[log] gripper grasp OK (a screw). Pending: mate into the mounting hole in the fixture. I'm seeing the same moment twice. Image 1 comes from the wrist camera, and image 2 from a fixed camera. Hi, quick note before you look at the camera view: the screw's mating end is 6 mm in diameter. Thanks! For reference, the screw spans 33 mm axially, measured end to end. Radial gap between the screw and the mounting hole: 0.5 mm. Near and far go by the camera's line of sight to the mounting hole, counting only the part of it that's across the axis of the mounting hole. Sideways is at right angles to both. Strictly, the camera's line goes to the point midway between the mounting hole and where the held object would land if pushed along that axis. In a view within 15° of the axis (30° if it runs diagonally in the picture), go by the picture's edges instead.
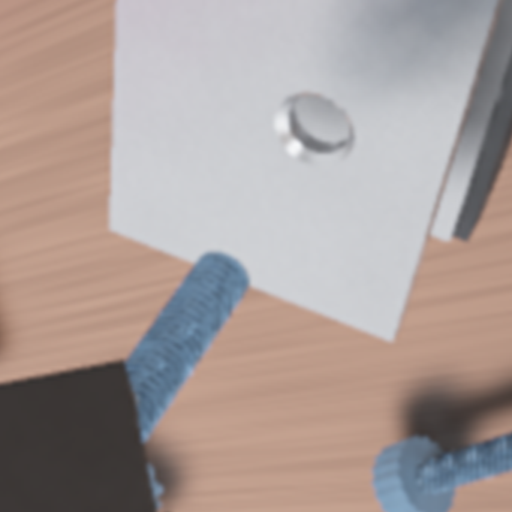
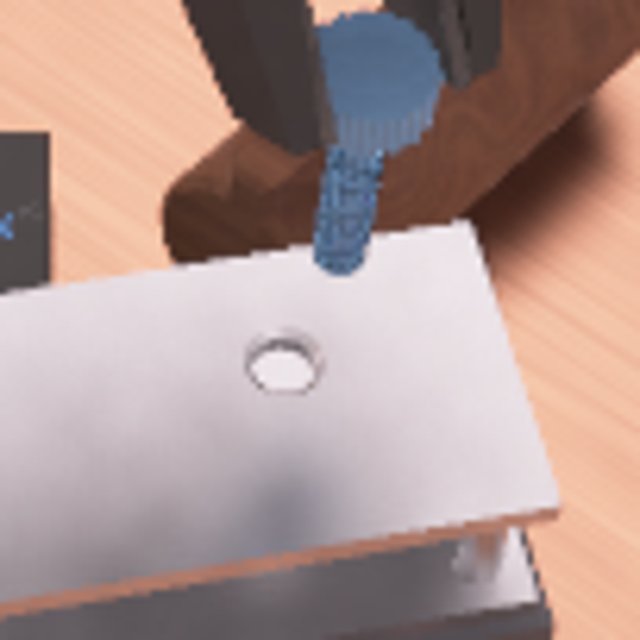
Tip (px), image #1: [223, 273]
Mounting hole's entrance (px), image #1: [314, 130]
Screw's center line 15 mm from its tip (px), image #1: [153, 374]
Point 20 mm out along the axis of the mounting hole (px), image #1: [231, 249]
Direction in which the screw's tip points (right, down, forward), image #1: [0.49, -0.72, 0.50]
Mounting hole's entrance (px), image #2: [284, 360]
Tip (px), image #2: [338, 254]
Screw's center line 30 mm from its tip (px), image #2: [368, 83]
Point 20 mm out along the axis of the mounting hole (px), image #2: [302, 253]
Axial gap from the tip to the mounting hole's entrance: 19.5 mm
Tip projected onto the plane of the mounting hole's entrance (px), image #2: [320, 359]
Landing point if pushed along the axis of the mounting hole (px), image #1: [303, 158]
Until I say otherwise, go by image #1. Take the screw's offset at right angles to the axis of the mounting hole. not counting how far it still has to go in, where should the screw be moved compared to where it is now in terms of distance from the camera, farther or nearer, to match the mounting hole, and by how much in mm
nearer, 3.9 mm
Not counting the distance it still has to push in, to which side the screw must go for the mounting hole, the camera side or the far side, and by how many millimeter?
To the camera side, 3.9 mm.
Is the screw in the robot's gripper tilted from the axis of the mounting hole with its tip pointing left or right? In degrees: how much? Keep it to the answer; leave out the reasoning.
0°
